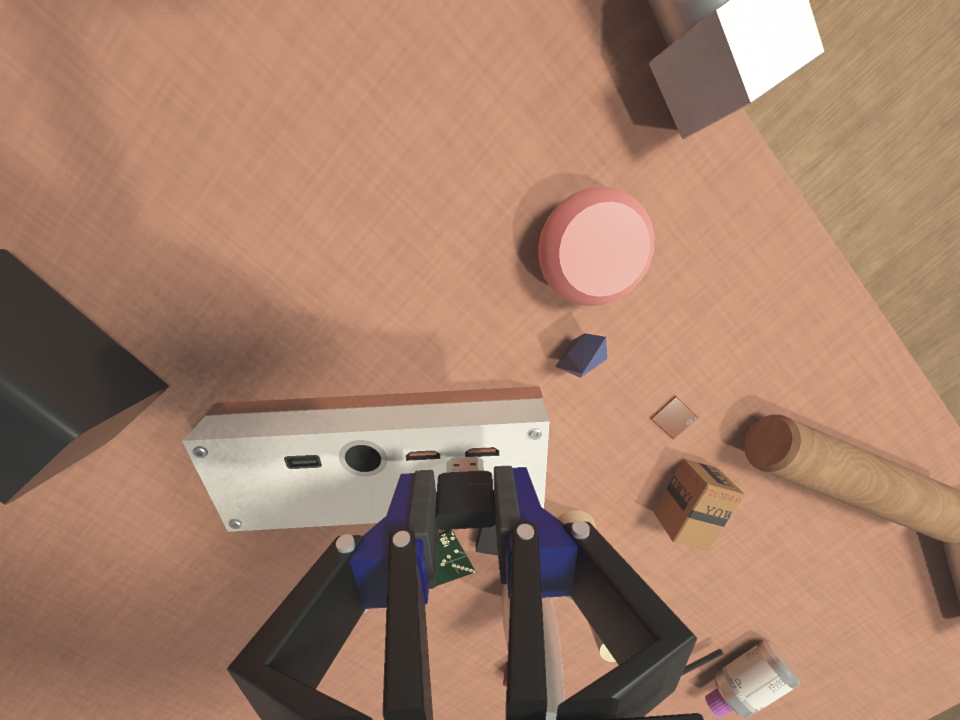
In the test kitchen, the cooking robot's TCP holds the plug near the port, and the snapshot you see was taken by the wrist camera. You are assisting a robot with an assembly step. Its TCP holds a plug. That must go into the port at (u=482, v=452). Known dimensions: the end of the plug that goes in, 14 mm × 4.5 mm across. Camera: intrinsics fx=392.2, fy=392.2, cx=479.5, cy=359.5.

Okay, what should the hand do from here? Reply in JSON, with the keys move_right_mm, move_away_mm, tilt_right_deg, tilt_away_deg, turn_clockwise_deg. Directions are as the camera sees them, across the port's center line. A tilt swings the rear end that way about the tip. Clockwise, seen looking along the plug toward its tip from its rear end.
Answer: {"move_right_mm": 7.0, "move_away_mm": 5.2, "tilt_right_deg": 0, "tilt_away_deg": 0, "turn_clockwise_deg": 0}
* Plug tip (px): (465, 461)
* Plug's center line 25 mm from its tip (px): (465, 514)
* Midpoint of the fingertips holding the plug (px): (465, 494)
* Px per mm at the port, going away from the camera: 1.8
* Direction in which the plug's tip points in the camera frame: [-0.04, -0.48, 0.88]
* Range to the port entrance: 16.7 cm
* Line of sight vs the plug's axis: 43°
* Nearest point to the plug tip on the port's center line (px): (483, 470)
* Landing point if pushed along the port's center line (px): (464, 443)
